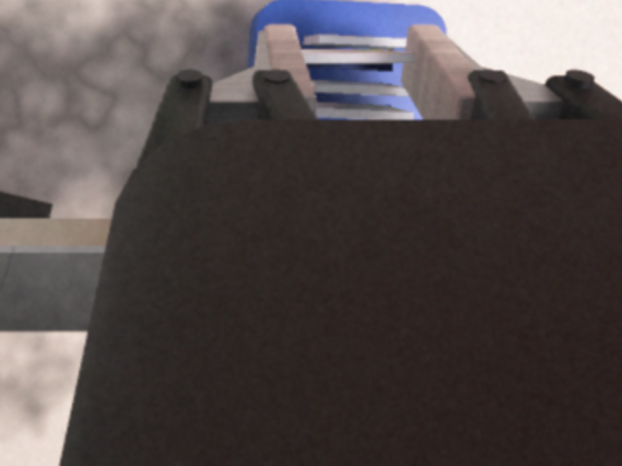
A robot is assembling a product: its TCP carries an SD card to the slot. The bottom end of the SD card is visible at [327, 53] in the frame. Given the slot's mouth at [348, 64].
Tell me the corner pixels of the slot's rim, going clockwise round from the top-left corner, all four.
[302, 57], [393, 61], [392, 71], [302, 67]

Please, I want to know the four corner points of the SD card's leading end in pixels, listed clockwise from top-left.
[280, 49], [374, 49], [374, 57], [280, 57]

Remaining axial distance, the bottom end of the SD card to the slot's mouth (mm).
Hard to tell when looking along the axis: roughly 4 to 23 mm. A look from the side would help.

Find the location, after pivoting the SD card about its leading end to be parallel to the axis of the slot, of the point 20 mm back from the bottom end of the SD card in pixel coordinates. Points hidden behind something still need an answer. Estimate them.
[346, 52]

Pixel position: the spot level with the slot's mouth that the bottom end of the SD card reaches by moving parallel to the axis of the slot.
[320, 53]

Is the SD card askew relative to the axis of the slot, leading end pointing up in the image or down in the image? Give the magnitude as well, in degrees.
2° up

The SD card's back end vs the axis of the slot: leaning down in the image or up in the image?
down

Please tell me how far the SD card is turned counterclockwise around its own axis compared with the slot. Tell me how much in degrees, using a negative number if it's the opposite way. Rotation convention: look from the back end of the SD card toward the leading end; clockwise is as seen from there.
+3

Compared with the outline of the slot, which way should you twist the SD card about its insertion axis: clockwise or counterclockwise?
Twist it clockwise.

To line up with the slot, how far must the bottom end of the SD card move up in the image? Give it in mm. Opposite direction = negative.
-3

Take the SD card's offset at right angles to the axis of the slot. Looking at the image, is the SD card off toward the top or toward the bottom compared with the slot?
It's off toward the top of the image.
